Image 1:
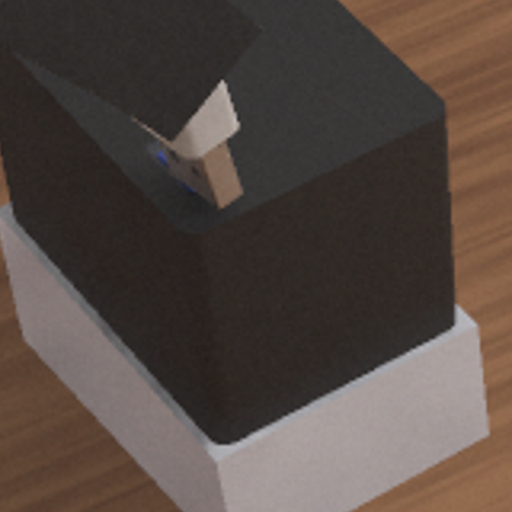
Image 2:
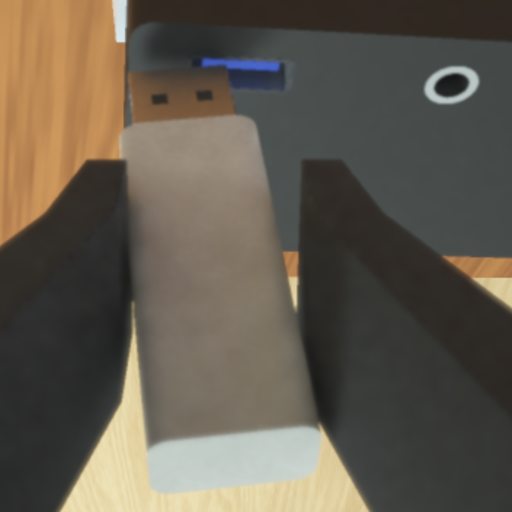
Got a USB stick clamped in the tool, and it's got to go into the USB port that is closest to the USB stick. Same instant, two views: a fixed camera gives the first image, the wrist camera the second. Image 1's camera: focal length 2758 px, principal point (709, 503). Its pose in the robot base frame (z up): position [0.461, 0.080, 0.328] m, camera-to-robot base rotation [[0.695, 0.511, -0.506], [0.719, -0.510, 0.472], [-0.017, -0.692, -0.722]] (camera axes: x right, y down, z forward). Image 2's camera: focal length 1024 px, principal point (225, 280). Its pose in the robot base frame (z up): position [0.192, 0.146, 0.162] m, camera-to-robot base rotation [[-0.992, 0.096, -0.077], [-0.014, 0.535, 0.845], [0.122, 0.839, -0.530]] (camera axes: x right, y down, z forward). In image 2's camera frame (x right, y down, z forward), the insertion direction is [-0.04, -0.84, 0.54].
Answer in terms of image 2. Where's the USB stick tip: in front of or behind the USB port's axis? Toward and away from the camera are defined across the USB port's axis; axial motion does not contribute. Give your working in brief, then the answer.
Image 2: tip at (178, 81), USB port at (240, 74)
Image 1: tip at (207, 183), USB port at (183, 163)
Let g be the gap along the axis, d the offset away from image 2's camera, and s the offset to the right in image 2
s ≈ -7.7 mm
In image 2 it looks 0.3 mm out along the axis: 0.72 g + 0.7 d + 0.03 s = 0.3
In image 1 it looks 2.9 mm across the axis (right is positive): 0.84 d - 0.54 s = 2.9
Solving: g = 2.2 mm, d = -1.5 mm
Answer: in front
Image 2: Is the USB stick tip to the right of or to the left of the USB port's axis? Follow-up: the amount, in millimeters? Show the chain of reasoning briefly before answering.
Tip at (178, 81), USB port at (240, 74)
Gap along the axis ≈ 2.2 mm
Pushed straight in, it lands at (177, 68)
Its miss has a component of 62.1 px to the left
Scale that way ≈ 8.03 px/mm
Offset = 62.1 / 8.03 = 7.7 mm
Answer: left, 7.7 mm
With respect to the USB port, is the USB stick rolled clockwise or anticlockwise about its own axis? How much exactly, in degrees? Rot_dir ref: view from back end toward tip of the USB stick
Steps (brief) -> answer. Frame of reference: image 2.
Across its tip, its midline runs from (129, 85) to (226, 77)
Matched to the USB port, that would run from (129, 81) to (226, 81)
So it's rolled about 6° anticlockwise
Answer: anticlockwise, 6°
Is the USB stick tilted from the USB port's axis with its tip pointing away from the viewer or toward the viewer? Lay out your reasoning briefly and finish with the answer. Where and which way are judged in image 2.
If it were straight, the USB stick would be seen about 46° from end-on
It's seen about 39° from end-on
Its back end leans 46 - 39 = 7° toward the viewer, so its tip points away from the viewer
Answer: away
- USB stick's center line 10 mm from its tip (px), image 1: (189, 133)
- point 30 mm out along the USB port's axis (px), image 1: (159, 2)
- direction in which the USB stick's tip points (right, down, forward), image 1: [0.11, 0.62, 0.78]
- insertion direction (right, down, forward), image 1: [-0.04, 0.64, 0.77]
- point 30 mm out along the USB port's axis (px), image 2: (253, 275)
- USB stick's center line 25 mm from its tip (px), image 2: (200, 230)
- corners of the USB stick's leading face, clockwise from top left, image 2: (128, 70), (226, 62), (226, 91), (130, 99)
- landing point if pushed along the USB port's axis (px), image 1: (208, 194)
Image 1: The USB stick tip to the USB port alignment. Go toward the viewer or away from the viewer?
away
